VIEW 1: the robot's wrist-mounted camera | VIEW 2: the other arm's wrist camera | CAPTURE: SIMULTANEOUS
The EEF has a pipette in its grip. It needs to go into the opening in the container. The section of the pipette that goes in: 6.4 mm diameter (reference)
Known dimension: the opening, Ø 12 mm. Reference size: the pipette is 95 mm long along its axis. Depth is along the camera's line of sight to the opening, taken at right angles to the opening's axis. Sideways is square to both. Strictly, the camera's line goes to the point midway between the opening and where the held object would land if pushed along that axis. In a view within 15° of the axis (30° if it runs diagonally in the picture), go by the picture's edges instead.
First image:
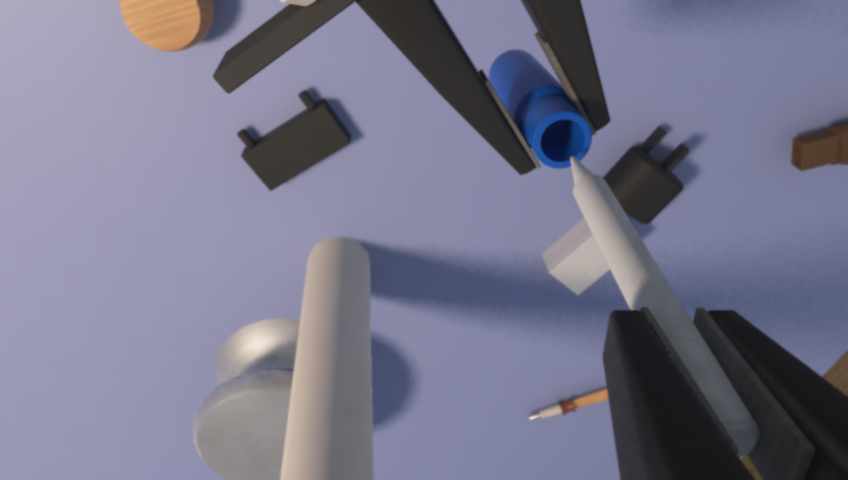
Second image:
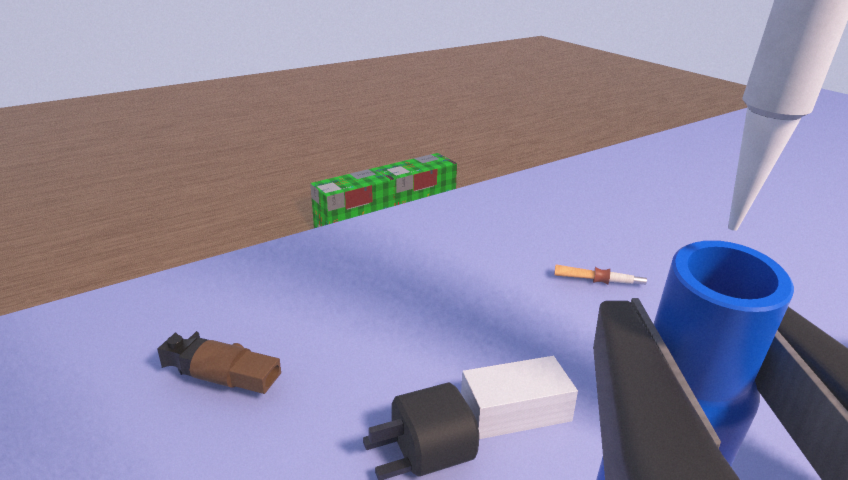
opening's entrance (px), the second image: (732, 271)
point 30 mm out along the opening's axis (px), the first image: (591, 180)
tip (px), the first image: (572, 158)
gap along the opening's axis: 5 mm
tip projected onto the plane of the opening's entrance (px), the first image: (568, 152)
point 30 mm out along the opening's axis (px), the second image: (808, 65)
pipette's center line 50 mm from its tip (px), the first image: (630, 261)
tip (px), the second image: (732, 228)

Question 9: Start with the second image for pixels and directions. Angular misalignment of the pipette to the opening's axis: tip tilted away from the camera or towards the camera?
towards
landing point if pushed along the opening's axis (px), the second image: (723, 255)

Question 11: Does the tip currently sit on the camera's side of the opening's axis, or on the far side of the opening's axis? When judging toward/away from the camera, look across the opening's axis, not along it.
far side

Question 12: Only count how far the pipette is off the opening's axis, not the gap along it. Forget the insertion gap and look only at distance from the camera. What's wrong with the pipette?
Too far from the camera.
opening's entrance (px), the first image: (562, 141)
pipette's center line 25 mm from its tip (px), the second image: (795, 51)

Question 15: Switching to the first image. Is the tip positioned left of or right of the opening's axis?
right
